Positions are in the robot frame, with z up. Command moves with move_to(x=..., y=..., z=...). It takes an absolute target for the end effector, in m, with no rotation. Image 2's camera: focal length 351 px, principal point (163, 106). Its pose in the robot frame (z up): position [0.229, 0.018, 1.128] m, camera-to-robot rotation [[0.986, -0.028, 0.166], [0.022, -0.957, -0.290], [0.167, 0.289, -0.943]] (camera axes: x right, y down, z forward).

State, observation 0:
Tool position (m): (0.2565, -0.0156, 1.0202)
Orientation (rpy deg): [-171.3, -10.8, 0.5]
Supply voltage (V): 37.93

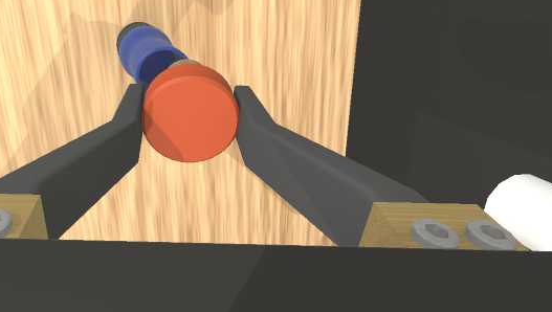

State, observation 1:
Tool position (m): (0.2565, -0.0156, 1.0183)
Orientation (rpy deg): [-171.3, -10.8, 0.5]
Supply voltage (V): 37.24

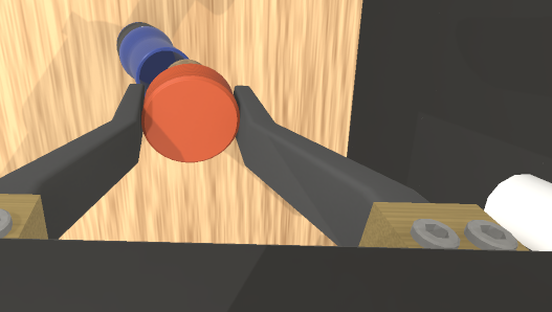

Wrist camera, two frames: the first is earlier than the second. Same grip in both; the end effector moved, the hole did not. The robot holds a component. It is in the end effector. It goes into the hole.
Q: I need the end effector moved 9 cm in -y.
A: move_to(x=0.2565, y=-0.1056, z=1.0183)
